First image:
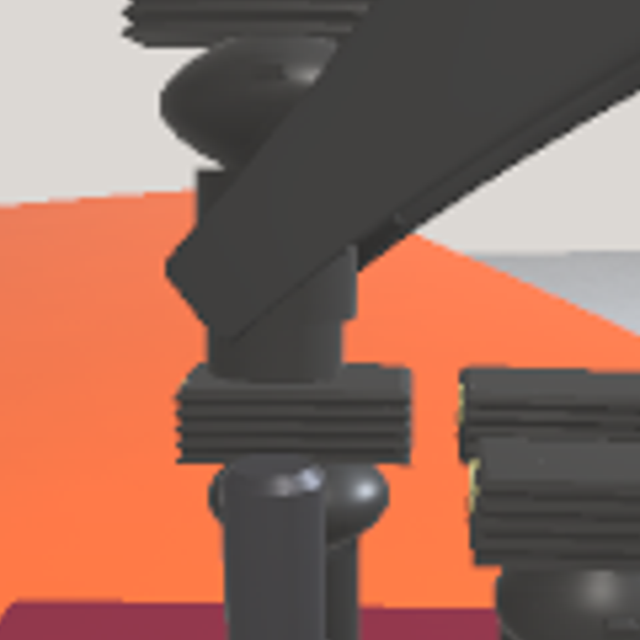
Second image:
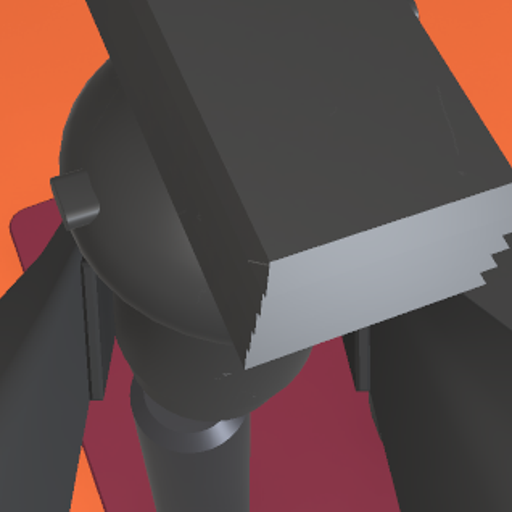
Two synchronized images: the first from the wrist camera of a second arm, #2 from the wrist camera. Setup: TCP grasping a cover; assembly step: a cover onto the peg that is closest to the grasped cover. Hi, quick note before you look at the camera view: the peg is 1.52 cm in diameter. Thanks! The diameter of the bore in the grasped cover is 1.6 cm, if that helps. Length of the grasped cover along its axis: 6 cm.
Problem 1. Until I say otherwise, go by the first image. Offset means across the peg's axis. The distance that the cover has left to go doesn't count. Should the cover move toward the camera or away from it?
toward
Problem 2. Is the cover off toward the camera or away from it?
away
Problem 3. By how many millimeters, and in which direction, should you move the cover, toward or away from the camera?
2.8 mm toward the camera
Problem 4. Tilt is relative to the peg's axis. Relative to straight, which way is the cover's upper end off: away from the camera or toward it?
Its upper end is off away from the camera.
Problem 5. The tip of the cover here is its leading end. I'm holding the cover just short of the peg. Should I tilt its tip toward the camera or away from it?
Away from the camera.
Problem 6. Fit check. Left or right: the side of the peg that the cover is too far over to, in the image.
Right
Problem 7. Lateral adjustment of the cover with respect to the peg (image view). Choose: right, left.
Left
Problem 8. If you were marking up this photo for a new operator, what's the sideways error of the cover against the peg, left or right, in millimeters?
Right, 0.6 mm
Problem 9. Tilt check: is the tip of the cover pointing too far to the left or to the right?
left
